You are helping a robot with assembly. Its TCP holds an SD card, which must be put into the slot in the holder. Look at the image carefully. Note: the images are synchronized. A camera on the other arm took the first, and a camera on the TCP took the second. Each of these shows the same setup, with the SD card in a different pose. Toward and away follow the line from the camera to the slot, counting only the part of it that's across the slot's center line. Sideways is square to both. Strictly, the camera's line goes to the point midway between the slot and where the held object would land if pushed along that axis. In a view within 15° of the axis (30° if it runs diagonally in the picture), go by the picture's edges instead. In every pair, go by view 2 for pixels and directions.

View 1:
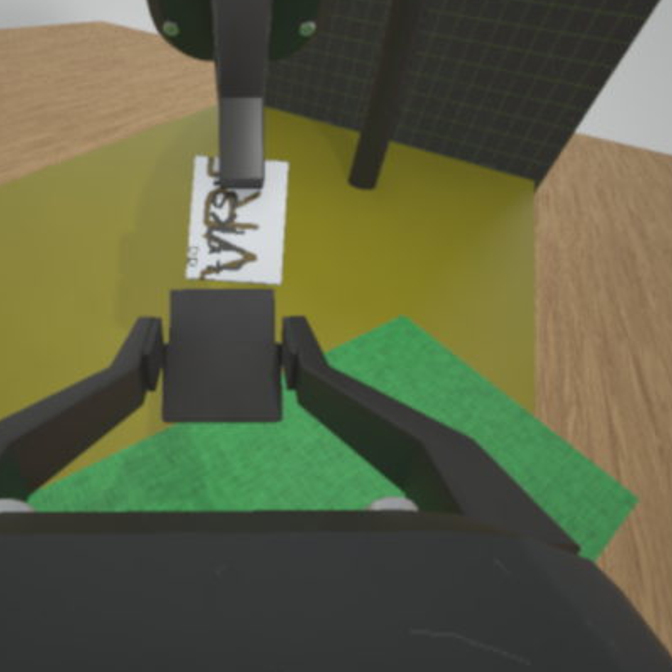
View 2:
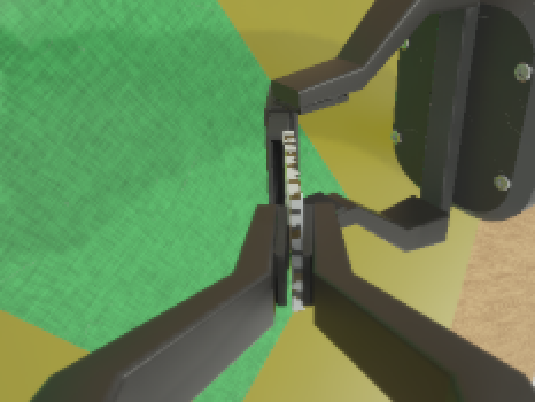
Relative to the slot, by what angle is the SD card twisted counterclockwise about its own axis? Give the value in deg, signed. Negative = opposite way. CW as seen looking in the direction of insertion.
0
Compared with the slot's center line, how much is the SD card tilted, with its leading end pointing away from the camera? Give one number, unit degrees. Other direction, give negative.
5
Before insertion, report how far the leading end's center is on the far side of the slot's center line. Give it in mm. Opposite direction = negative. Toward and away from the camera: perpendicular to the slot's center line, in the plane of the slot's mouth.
-3.1
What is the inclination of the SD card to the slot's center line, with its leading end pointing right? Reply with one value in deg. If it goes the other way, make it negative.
-4
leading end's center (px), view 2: [289, 180]
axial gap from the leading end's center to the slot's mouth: 1.8 mm

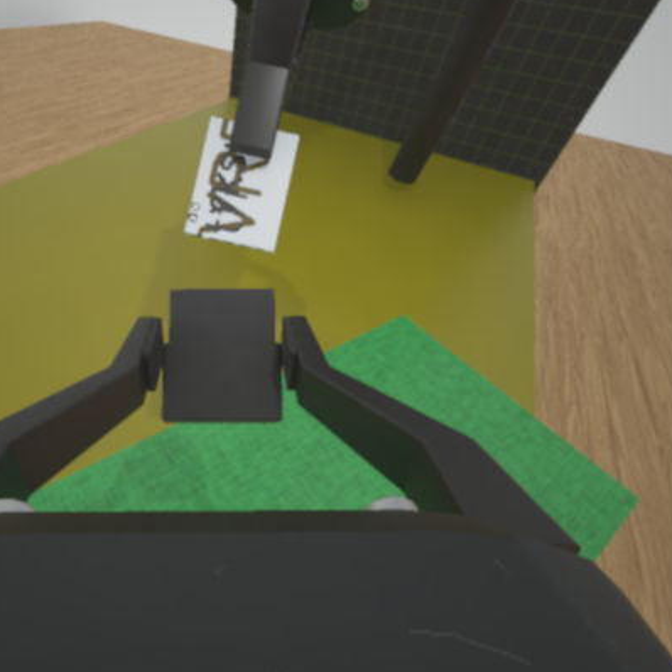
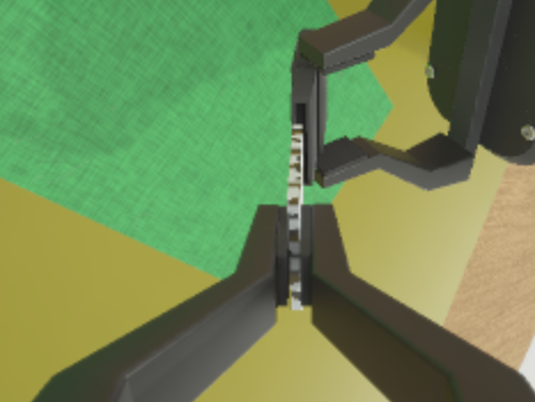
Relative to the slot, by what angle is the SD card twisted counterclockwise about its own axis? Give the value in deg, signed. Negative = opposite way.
0
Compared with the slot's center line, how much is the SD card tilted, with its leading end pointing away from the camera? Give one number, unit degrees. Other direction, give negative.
14
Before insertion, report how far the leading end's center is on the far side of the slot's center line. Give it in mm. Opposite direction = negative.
-1.8
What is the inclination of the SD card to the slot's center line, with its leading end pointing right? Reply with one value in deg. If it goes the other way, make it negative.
-3
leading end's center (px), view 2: [298, 173]
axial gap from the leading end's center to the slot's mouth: 12.8 mm

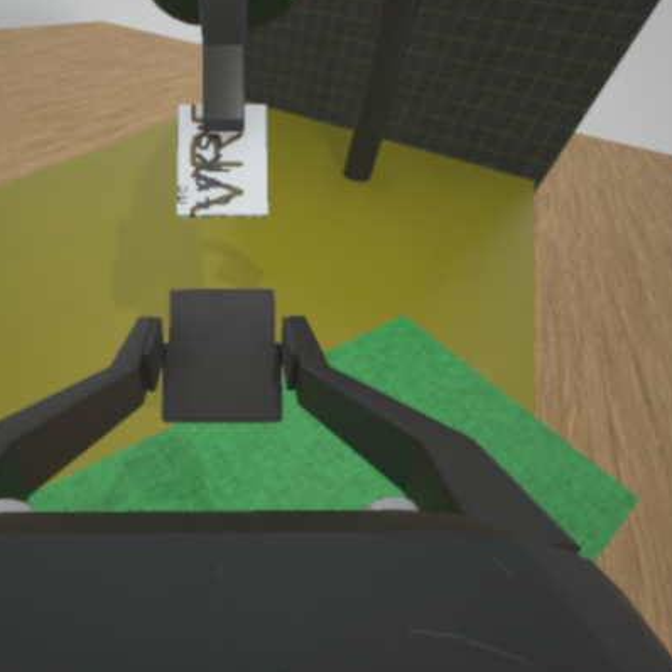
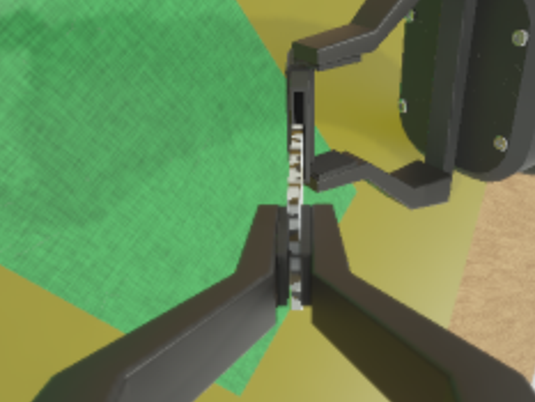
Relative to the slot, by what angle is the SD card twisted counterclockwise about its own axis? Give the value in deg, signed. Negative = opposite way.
0
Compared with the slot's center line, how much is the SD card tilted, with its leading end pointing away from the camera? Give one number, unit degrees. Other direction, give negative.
0
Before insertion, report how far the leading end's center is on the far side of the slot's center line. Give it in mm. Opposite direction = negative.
0.0
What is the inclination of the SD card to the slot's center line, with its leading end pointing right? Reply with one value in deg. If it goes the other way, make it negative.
0
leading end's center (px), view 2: [298, 173]
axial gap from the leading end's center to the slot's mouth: 20.4 mm

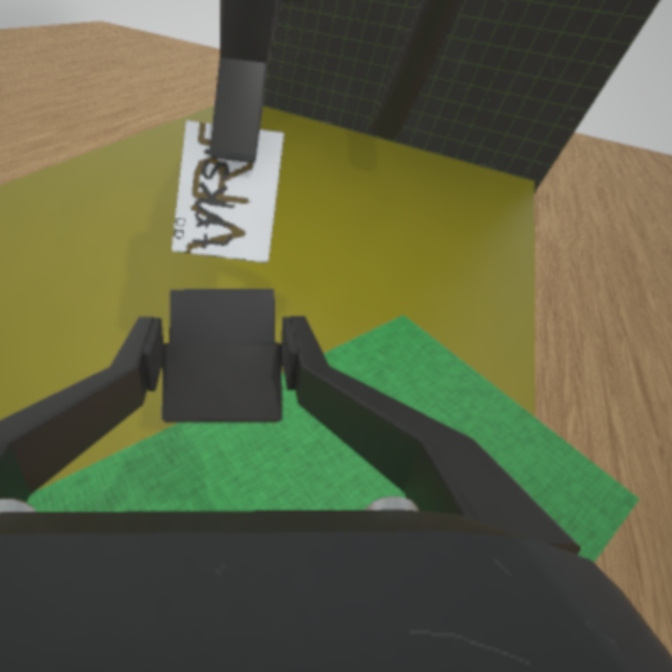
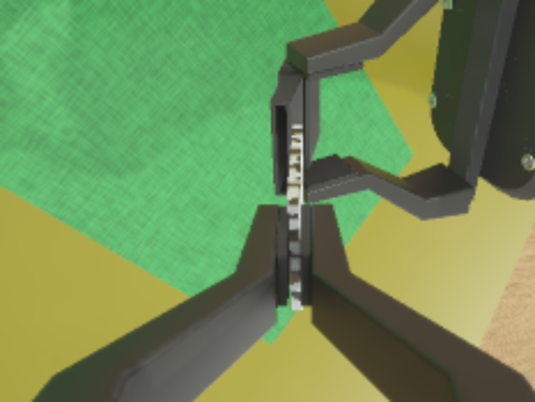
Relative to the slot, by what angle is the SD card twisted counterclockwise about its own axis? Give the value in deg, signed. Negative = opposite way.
1
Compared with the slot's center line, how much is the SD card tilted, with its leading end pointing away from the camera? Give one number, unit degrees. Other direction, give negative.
10
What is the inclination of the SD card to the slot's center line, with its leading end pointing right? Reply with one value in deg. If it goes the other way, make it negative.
-7
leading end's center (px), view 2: [298, 173]
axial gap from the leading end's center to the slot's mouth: 7.6 mm

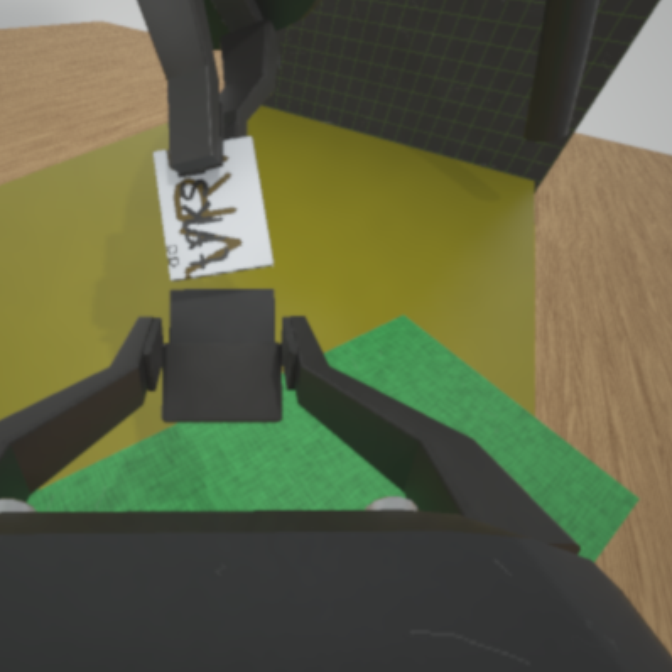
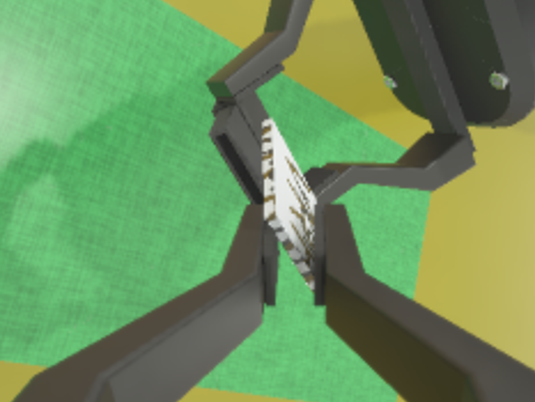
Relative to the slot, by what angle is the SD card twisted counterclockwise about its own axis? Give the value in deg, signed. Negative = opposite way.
-2
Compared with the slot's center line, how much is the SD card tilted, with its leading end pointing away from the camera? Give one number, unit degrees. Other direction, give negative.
-6
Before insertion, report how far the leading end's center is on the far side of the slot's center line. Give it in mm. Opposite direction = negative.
-6.8
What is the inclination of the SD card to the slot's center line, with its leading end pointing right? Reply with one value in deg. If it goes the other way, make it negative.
-6
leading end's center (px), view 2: [290, 162]
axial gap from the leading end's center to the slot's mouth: 1.9 mm

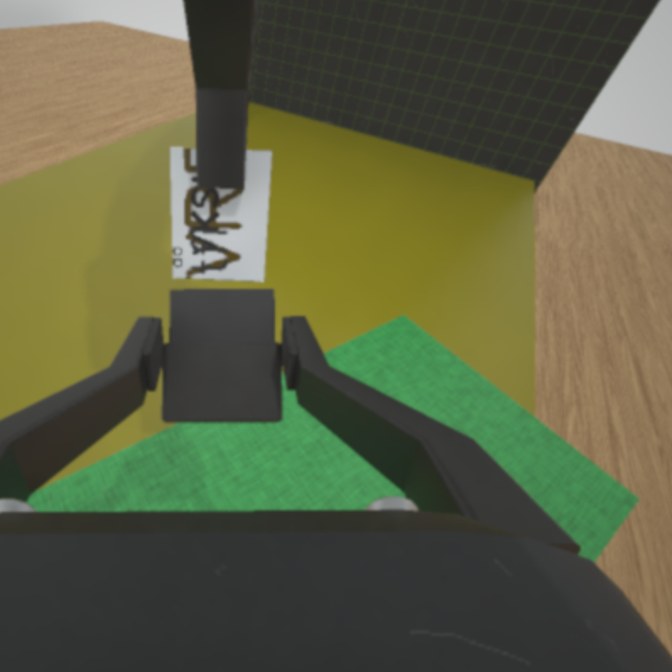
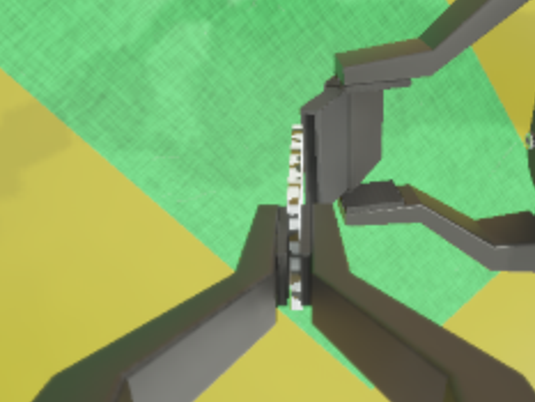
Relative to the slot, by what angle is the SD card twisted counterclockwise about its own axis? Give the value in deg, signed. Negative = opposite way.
-2
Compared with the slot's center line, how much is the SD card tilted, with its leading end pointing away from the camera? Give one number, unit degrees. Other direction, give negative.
22
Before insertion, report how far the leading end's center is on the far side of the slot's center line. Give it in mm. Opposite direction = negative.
1.9
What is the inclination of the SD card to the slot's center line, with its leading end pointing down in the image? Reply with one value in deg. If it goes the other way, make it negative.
-19
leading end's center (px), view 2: [298, 173]
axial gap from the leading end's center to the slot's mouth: 3.5 mm
